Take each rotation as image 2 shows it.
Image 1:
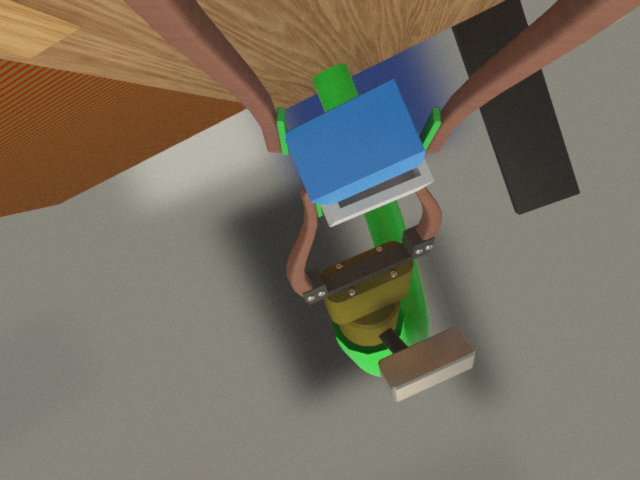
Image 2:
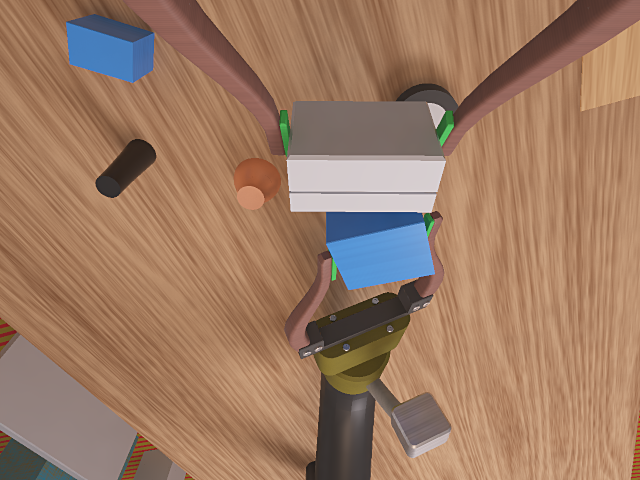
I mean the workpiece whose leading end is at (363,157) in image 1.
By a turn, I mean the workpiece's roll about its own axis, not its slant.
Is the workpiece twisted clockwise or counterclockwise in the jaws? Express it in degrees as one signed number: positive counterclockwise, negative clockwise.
-23

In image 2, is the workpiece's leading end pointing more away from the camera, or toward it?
Toward

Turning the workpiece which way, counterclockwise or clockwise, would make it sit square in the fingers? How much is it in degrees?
Counterclockwise, 23 deg
